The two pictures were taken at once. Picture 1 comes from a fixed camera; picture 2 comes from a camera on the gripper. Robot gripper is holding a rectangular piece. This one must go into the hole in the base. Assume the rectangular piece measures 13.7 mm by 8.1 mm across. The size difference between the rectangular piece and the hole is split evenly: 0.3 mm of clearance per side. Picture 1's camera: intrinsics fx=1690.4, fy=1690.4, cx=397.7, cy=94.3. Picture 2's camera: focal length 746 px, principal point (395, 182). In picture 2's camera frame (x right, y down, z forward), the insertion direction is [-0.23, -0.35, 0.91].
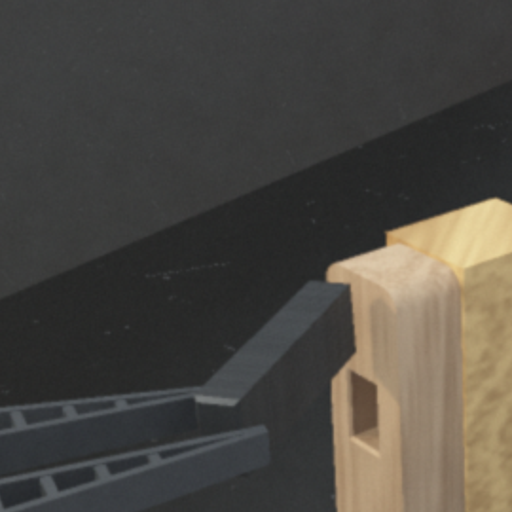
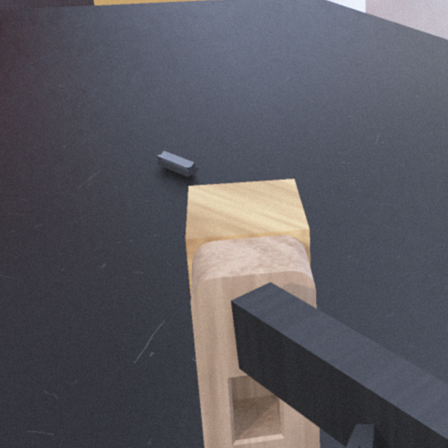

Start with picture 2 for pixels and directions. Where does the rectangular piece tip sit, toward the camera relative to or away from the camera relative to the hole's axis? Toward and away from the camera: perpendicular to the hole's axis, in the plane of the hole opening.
Toward
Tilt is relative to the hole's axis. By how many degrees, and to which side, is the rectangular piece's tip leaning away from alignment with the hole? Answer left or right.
32 degrees, left
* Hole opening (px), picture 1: (362, 412)
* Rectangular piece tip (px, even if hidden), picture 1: (334, 314)
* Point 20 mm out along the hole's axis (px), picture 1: (275, 446)
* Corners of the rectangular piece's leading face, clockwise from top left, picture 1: (315, 283), (348, 285), (353, 345), (321, 342)
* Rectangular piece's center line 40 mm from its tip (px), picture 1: (243, 412)
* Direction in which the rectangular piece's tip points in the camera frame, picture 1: [0.34, -0.29, 0.89]
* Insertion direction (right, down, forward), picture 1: [0.79, -0.20, 0.58]
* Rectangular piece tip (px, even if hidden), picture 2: (252, 323)
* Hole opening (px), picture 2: (256, 408)
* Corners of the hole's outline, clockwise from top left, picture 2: (231, 380), (278, 374), (281, 436), (235, 442)
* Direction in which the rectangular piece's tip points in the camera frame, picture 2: [-0.71, -0.26, 0.65]
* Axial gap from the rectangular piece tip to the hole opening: 0.005 m
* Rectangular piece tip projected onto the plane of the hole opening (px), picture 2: (250, 307)
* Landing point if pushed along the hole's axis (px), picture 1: (358, 306)
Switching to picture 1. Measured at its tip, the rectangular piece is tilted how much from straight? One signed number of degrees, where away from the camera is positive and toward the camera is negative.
+28°
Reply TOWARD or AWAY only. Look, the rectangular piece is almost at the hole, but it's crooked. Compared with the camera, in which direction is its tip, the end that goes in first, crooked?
AWAY
